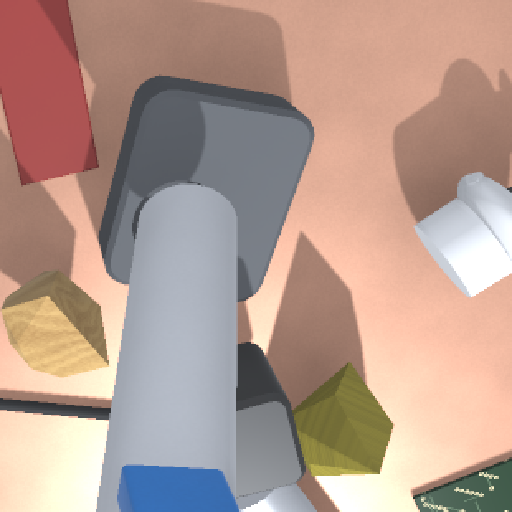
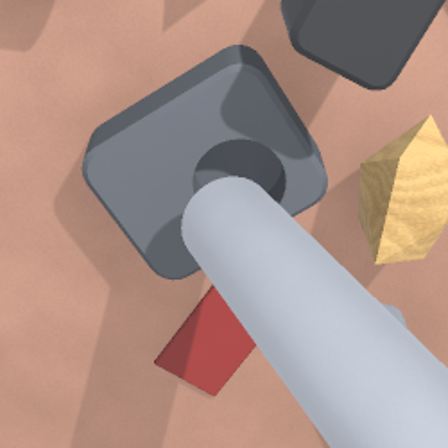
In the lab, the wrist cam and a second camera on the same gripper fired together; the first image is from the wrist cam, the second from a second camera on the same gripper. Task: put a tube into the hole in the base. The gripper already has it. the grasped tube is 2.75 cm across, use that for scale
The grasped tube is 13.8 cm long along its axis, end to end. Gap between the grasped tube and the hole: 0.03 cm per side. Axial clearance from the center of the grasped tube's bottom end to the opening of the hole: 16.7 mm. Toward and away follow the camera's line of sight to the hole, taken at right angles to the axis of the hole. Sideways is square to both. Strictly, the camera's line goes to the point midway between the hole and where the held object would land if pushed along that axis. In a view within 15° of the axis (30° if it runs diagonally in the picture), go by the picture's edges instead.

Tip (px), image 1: (187, 224)
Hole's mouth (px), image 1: (178, 224)
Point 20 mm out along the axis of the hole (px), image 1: (190, 249)
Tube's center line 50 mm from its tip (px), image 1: (178, 340)
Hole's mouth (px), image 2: (239, 182)
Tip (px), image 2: (227, 221)
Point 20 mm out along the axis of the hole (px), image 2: (241, 211)
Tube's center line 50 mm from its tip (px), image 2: (296, 301)
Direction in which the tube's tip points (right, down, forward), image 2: [-0.34, -0.36, 0.87]
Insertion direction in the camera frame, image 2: [-0.03, -0.41, 0.91]
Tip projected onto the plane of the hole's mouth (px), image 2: (226, 197)
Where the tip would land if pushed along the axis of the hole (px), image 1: (177, 205)

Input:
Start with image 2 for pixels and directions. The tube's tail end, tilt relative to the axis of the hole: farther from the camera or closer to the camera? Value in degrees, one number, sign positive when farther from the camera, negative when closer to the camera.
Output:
-0.6

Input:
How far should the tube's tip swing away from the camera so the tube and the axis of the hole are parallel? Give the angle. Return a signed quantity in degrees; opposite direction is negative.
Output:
-0.6

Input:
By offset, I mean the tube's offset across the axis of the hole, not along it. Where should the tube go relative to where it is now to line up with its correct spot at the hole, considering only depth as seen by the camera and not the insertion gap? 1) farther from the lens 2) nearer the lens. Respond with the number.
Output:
2

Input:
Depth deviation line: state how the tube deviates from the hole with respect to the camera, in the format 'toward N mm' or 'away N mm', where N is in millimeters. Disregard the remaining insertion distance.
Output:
away 4.6 mm

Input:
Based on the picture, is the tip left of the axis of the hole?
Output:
Yes

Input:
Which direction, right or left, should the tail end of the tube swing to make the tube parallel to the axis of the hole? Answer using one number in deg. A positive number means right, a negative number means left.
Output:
-18.2
